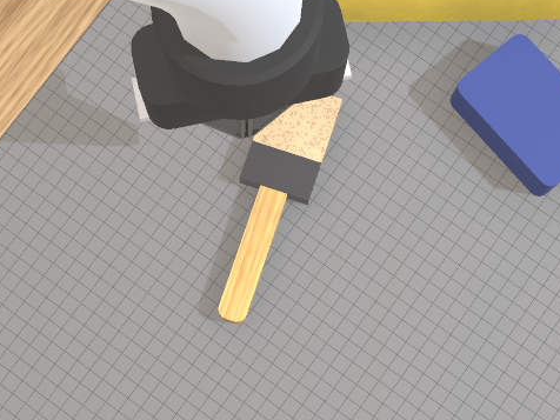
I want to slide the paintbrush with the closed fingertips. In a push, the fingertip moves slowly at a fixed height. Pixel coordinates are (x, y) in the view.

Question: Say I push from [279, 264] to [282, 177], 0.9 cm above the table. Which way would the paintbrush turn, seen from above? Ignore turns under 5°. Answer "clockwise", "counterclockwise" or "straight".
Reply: straight
